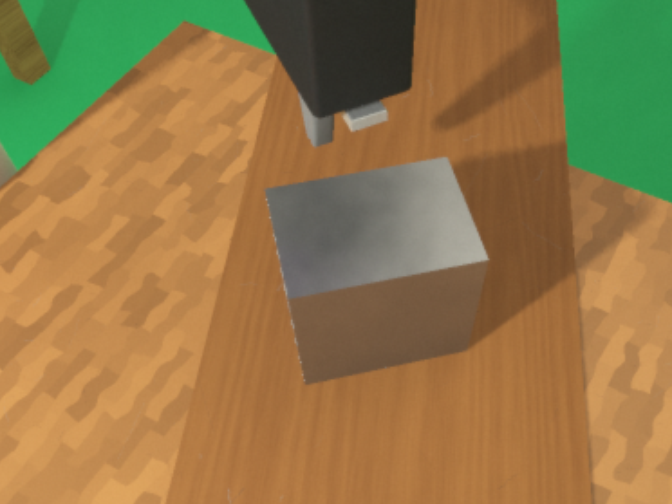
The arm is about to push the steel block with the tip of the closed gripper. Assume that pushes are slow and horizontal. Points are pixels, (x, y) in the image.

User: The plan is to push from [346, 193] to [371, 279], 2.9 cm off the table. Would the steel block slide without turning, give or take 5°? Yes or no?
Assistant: Yes
